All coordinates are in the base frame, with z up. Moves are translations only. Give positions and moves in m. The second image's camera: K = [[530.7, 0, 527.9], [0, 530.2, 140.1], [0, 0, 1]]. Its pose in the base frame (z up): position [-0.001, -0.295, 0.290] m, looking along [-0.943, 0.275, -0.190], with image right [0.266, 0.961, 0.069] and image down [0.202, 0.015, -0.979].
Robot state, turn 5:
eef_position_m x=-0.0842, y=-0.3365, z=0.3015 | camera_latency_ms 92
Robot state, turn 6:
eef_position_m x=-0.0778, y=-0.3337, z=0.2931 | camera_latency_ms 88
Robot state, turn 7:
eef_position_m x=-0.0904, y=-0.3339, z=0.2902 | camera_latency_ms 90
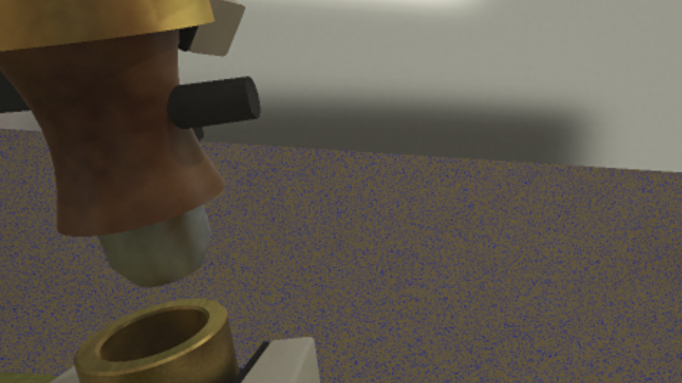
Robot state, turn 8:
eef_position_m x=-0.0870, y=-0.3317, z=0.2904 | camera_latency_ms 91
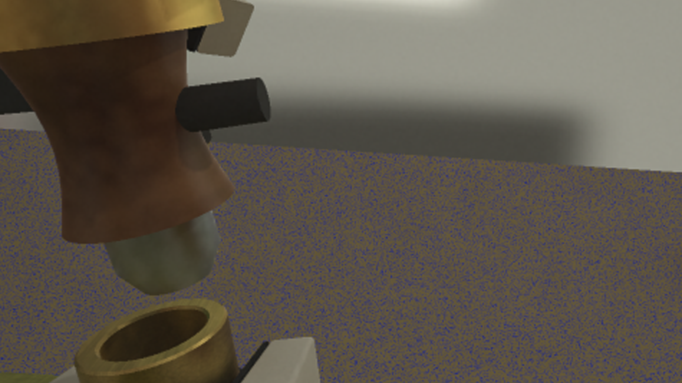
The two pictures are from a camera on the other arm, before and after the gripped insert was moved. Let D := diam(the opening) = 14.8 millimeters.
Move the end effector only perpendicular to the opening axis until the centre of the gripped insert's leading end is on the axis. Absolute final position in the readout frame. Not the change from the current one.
x=-0.0866, y=-0.3365, z=0.2898
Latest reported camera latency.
91 ms
